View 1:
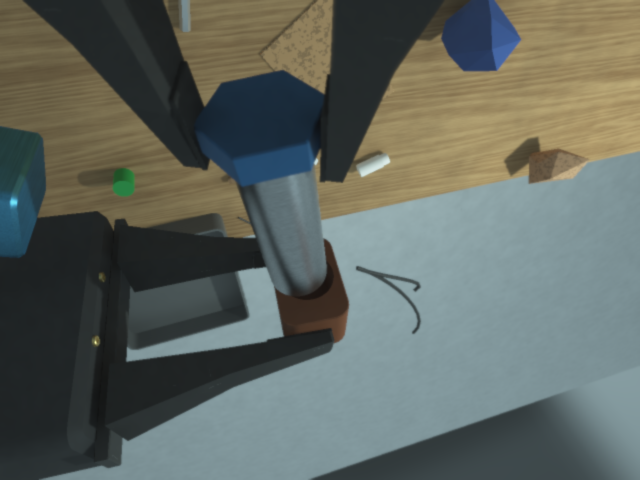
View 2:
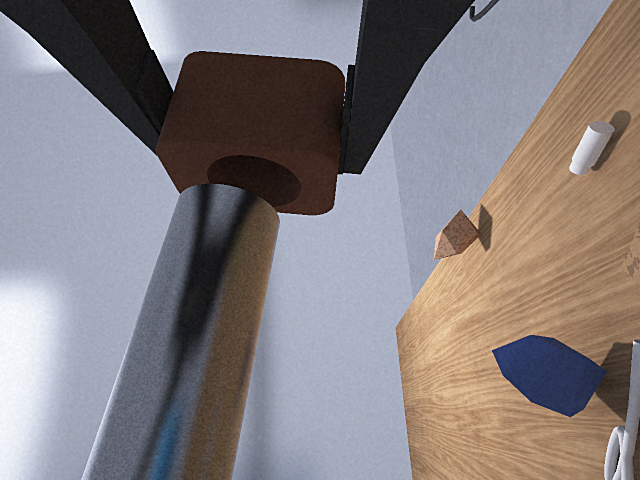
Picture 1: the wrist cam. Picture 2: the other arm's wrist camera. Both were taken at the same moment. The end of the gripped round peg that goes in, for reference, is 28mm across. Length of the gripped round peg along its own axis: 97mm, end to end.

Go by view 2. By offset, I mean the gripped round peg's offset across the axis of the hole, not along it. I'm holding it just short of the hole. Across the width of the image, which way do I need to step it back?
To the right.

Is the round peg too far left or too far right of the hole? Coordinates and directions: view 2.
left

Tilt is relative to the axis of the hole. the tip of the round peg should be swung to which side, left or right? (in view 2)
left

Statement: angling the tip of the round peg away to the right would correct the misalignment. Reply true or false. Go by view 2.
false

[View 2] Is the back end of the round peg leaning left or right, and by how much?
Left, 2°

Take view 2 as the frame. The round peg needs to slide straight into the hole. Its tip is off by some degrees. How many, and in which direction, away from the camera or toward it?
4 degrees, away from the camera.

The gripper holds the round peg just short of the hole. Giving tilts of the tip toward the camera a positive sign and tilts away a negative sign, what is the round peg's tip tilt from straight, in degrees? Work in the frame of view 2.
-4°

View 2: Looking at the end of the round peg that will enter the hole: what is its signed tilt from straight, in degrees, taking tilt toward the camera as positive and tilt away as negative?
-4°

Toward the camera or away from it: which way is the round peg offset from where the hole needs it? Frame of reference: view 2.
Toward
